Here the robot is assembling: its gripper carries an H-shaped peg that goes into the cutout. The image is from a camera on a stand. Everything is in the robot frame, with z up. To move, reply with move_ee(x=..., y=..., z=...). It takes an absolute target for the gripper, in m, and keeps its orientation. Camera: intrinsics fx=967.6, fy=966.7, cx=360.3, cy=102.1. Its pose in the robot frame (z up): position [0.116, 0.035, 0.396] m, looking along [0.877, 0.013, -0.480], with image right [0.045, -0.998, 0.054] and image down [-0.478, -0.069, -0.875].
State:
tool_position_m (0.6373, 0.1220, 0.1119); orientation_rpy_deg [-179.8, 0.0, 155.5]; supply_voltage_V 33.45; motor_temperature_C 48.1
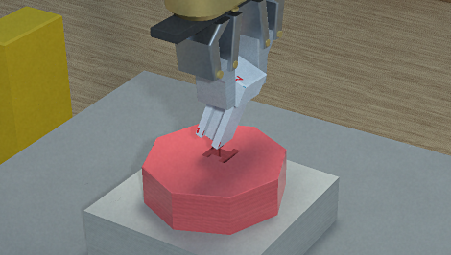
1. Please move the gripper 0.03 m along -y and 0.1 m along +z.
move_ee(x=0.6373, y=0.0920, z=0.2119)
